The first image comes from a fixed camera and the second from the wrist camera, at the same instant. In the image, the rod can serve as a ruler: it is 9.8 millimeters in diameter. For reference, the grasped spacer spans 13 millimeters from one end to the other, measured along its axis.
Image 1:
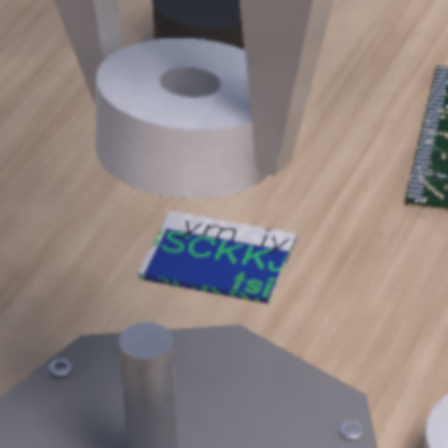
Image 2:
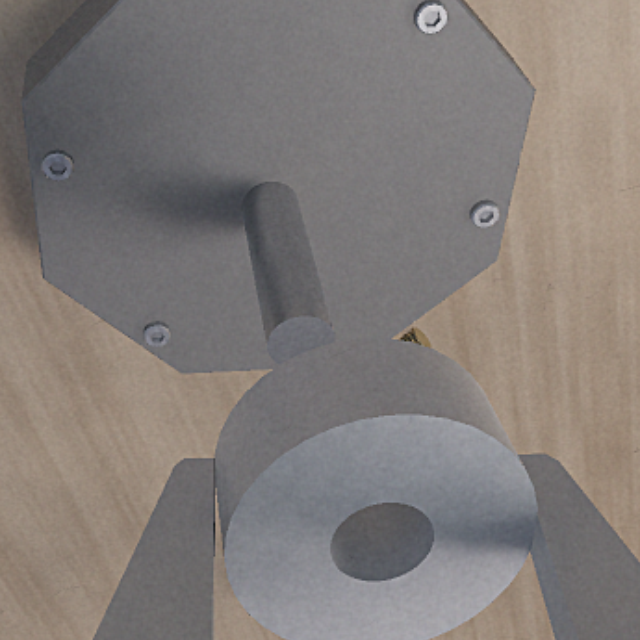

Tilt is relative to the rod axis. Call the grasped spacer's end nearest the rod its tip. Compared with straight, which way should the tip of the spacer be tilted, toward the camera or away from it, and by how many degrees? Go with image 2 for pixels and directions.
Toward the camera, 8°

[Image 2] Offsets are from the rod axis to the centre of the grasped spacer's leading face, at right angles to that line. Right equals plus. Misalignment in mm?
3.2 mm

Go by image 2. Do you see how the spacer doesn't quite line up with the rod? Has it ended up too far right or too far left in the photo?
It's ended up too far right.

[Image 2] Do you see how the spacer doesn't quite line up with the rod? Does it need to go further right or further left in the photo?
It needs to go further left.

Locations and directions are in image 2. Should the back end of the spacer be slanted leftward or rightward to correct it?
It should be slanted leftward.

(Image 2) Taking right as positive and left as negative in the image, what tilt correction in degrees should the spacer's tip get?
2°

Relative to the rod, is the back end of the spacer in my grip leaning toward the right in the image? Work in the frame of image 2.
Yes

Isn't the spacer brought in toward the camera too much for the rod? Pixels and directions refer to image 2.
Yes
